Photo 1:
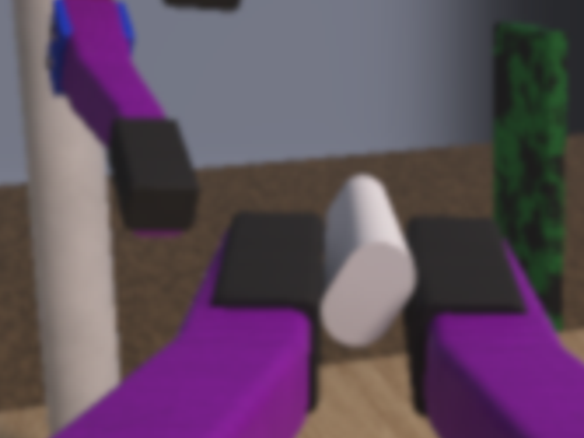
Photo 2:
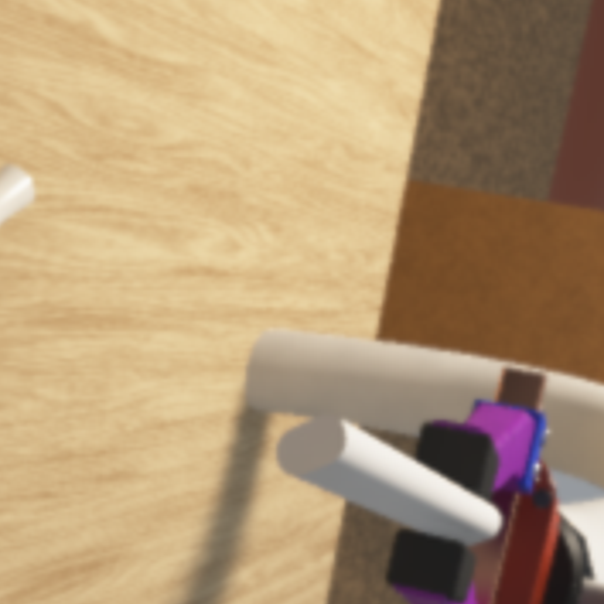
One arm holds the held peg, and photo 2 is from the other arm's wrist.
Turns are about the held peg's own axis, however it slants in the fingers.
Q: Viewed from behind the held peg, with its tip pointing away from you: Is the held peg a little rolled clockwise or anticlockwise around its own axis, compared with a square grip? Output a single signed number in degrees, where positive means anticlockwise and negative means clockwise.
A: -31

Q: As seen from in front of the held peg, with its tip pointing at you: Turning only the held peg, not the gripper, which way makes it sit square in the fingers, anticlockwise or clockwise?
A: clockwise
